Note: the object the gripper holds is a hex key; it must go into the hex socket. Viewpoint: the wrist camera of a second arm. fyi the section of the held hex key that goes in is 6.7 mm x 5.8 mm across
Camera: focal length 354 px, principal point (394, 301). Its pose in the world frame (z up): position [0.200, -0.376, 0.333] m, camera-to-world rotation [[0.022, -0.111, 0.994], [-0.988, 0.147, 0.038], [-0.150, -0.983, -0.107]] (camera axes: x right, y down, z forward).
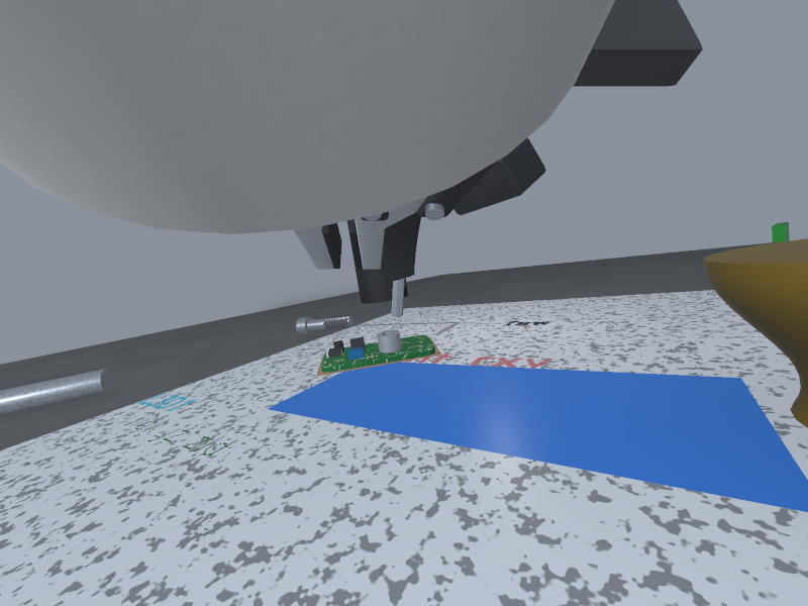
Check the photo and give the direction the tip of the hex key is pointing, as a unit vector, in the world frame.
[0.05, 0.20, -0.98]
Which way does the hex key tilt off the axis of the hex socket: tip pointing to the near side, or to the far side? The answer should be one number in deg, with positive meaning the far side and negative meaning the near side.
-1
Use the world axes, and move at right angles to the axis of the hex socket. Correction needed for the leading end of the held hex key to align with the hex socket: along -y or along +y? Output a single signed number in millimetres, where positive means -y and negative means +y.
-6
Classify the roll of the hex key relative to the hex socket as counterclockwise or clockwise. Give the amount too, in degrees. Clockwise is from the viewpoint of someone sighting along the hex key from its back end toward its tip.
Hard to tell from this view: somewhere between 9° counterclockwise and 48° counterclockwise. A closer look or another angle would help.
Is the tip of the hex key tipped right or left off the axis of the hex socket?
left
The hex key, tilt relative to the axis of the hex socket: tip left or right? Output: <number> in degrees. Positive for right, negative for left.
-11
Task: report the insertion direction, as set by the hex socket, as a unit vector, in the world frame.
[0.08, 0.01, -1.00]
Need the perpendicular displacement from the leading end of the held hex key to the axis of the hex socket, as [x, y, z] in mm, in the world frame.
[-0.2, 6.2, 0.0]
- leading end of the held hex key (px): (396, 315)
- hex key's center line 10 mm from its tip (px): (397, 297)
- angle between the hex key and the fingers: 16°
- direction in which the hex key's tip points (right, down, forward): [-0.05, 0.98, 0.17]
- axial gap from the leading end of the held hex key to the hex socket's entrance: 9 mm
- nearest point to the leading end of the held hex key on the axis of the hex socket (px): (385, 317)
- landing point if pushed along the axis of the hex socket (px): (399, 331)
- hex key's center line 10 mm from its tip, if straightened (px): (394, 297)
